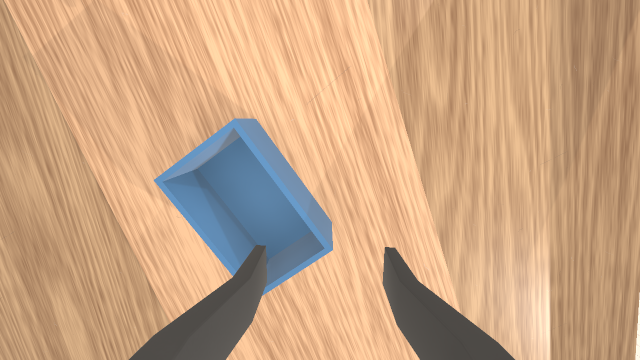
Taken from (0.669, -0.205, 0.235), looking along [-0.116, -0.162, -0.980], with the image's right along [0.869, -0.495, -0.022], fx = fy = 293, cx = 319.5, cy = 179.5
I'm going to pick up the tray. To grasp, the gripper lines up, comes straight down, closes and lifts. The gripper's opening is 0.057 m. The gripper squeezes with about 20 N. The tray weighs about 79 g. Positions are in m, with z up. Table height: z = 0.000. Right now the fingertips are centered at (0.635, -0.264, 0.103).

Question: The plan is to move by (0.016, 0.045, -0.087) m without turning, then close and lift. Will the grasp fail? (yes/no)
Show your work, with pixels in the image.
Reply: Open fingertips: (276, 150) and (352, 151)
Their height above the table: 0.016 m
Way in: a finger hits the tray at (266, 171).
Answer: yes

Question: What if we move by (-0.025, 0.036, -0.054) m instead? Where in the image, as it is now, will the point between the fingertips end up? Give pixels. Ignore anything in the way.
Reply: (265, 198)

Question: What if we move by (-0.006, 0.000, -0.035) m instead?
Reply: (316, 241)

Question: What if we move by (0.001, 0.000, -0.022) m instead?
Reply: (325, 245)

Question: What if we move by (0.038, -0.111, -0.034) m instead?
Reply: (461, 351)

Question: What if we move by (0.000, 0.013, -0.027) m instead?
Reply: (313, 224)

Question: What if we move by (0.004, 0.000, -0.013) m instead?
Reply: (331, 249)

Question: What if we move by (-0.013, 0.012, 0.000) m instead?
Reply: (288, 257)

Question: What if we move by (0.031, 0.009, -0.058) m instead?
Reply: (360, 191)
